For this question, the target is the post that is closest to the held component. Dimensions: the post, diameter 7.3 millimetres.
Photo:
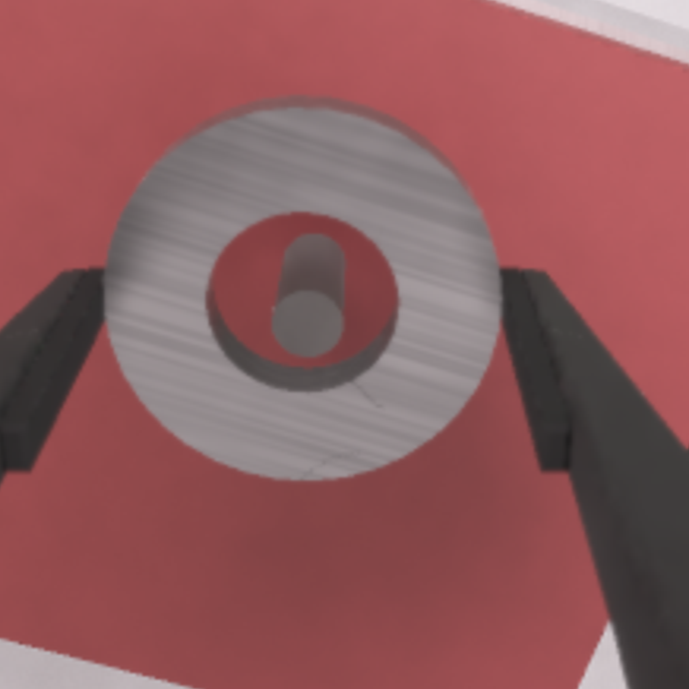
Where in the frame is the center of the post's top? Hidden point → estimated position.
(307, 324)

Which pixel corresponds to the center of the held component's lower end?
(305, 283)

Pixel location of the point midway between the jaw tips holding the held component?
(304, 284)

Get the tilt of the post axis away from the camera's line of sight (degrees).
22

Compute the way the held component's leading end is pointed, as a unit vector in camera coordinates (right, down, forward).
[0.00, -0.35, 0.93]

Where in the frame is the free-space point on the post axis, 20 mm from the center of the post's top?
(297, 409)

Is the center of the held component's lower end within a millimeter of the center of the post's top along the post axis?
Yes

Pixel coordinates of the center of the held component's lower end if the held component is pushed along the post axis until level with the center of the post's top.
(305, 282)

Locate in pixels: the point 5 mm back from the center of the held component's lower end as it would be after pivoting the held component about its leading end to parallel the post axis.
(303, 300)

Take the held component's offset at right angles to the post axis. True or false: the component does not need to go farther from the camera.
False
